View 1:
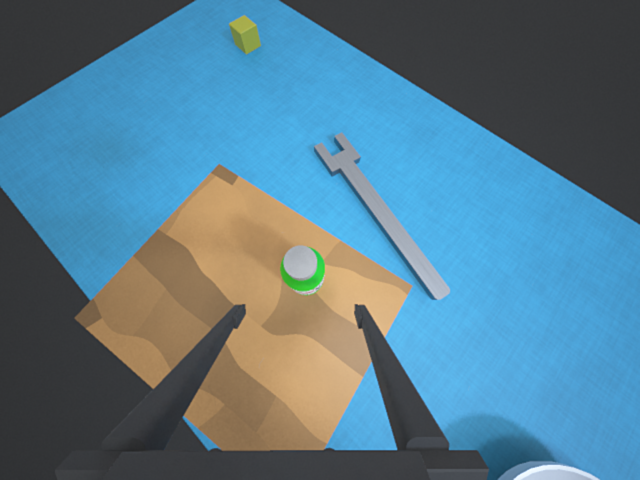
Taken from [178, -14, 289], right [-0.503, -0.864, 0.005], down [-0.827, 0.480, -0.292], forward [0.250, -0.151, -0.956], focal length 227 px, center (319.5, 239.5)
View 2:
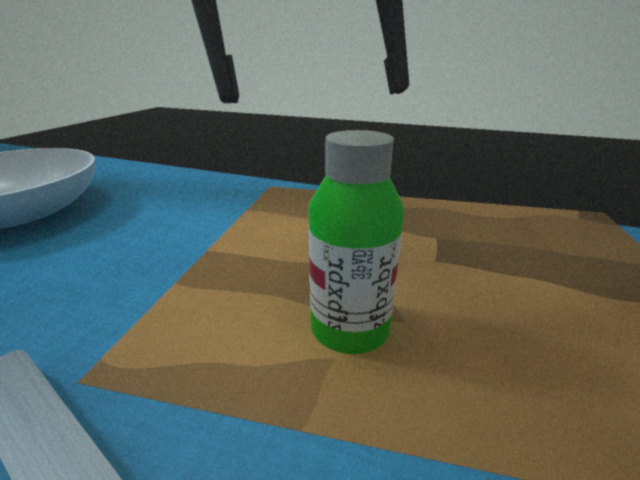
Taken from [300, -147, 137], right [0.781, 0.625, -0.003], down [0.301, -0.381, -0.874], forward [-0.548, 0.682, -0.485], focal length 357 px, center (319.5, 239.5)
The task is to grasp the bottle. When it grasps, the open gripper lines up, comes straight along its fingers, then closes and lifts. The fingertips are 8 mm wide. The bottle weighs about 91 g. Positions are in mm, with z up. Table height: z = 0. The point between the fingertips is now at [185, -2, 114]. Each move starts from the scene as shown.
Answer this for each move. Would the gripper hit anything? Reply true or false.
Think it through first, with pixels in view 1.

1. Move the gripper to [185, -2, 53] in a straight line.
Path of the gripper's tip: [300, 308] to [304, 308]
Height above the table: 114 mm to 53 mm
Nothing is in the way.
Answer: false

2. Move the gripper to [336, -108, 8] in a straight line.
Path of the gripper's tip: [300, 308] to [319, 174]
Height above the table: 114 mm to 8 mm
After 201 mm, a finger hits the wrench at [349, 180].
Answer: true

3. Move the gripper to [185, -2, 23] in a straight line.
Path of the gripper's tip: [300, 308] to [306, 309]
Height above the table: 114 mm to 23 mm
Nothing is in the way.
Answer: false
